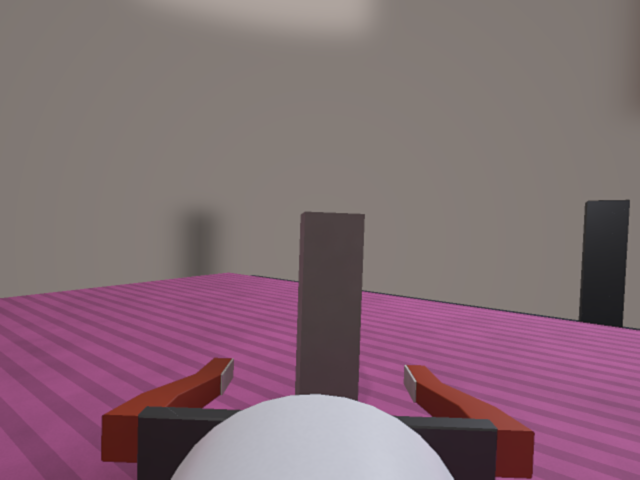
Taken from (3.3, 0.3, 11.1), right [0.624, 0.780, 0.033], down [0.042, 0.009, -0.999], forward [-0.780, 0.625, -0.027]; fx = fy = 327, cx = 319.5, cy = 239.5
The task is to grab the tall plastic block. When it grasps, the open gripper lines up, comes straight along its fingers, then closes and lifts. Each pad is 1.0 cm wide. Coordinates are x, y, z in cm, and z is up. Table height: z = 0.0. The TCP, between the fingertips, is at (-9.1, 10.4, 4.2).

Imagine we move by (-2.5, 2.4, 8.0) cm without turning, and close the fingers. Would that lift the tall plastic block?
Yes

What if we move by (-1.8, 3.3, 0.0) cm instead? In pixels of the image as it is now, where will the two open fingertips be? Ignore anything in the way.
(273, 344) and (413, 349)

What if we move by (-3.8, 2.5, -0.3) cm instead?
(245, 342) and (378, 347)

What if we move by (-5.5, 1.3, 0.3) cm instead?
(218, 328) and (347, 333)

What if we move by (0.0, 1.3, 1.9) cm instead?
(258, 324) and (420, 330)

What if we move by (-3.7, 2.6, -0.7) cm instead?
(248, 348) and (380, 353)

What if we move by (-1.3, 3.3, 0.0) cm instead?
(277, 347) and (420, 352)

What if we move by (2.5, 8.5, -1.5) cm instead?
(384, 373) and (525, 378)

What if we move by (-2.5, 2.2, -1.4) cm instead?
(249, 367) and (390, 372)
